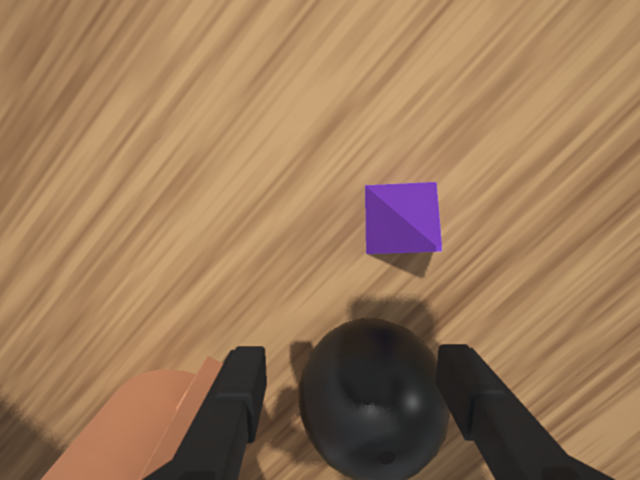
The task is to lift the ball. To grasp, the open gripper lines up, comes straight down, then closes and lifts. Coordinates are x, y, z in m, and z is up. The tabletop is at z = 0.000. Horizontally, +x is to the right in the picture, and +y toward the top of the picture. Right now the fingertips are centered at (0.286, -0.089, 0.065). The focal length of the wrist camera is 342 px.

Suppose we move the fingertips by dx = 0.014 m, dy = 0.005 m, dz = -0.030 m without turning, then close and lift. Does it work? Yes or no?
No
